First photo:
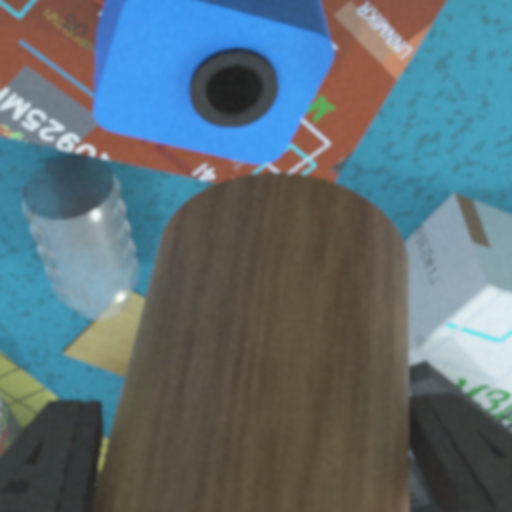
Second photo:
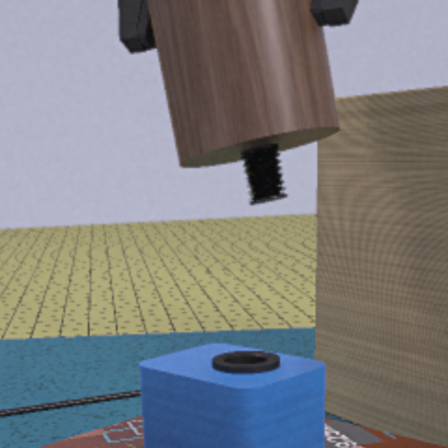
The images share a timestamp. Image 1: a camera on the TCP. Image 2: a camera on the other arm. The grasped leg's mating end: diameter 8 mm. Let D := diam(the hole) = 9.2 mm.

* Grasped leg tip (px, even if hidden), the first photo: (287, 218)
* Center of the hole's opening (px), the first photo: (234, 92)
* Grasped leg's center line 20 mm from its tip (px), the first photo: (272, 329)
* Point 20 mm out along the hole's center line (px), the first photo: (245, 175)
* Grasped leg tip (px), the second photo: (268, 201)
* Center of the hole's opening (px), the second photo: (245, 358)
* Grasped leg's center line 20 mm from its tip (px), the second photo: (249, 95)
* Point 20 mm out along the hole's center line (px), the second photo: (244, 261)
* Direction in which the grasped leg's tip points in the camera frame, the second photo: [0.20, 0.96, 0.20]
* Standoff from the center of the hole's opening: 31.6 mm
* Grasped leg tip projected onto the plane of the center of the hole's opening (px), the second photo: (269, 357)
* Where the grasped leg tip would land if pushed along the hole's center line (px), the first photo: (263, 79)
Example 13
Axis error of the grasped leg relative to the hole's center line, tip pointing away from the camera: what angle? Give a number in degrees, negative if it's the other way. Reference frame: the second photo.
-7
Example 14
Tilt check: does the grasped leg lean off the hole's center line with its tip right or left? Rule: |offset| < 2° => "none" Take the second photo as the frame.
Right
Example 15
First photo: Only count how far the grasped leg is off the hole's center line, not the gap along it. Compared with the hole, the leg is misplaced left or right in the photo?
Right
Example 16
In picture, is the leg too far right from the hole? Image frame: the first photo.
Yes
